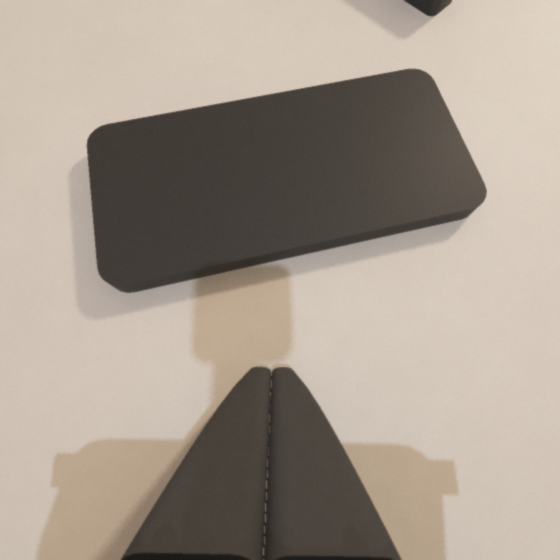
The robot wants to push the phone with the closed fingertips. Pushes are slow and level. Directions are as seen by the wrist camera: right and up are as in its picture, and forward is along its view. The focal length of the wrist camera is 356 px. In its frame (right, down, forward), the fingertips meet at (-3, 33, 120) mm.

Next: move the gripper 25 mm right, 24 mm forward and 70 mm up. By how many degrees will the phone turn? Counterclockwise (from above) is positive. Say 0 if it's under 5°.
19
